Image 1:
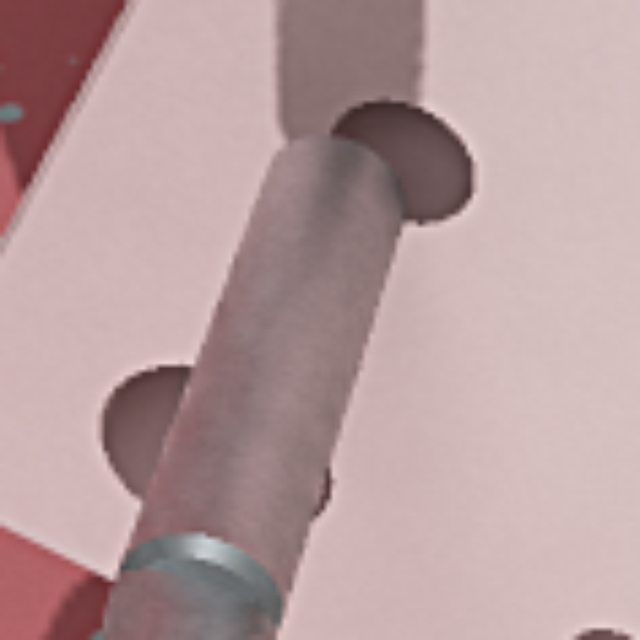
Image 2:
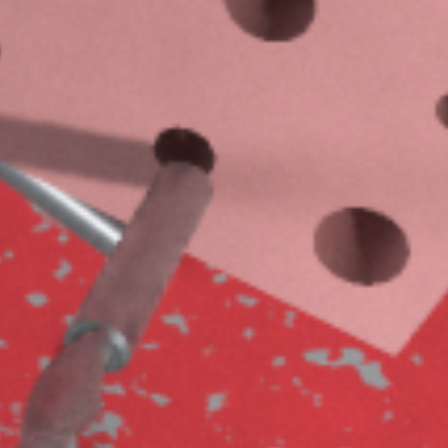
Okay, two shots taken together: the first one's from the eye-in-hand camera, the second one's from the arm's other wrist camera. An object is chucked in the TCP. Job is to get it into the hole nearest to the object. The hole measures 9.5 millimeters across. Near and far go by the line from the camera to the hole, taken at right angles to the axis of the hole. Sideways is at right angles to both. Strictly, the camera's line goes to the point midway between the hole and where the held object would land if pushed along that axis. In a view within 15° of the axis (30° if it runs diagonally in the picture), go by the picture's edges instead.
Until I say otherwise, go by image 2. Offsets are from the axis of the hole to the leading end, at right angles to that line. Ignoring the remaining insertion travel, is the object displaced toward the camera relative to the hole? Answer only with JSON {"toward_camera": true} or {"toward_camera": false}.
{"toward_camera": false}

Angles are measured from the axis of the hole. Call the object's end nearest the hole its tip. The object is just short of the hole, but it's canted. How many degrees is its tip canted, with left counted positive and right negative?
-4°

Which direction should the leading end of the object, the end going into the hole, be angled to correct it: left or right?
left

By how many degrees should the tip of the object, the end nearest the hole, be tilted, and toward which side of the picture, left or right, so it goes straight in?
4° to the left

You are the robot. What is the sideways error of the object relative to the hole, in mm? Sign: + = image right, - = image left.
+1.8 mm

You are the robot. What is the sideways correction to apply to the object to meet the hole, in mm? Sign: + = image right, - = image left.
-1.8 mm

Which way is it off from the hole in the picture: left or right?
Right

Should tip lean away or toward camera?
toward
